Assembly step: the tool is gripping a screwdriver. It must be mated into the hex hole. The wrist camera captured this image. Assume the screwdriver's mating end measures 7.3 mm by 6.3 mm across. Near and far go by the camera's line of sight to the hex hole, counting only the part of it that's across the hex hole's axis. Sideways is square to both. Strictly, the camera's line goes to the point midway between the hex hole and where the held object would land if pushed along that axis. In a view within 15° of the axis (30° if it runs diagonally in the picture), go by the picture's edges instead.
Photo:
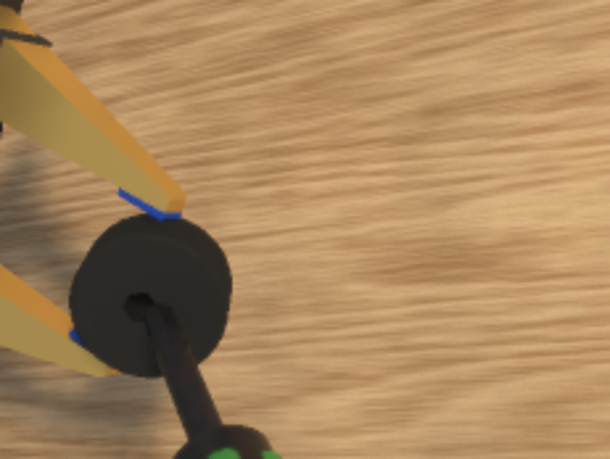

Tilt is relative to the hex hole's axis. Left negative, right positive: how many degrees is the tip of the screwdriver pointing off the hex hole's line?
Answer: -22°
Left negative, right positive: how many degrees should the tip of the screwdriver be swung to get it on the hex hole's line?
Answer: 22°
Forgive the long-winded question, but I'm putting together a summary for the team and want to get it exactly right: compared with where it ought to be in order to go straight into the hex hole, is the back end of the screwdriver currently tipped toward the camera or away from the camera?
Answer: Away
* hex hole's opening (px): (140,307)
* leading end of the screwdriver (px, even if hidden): (157,315)
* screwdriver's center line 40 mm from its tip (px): (203,427)
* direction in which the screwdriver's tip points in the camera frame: [-0.37, -0.49, 0.79]
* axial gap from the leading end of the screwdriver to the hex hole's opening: 1 mm
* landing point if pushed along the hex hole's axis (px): (158,312)
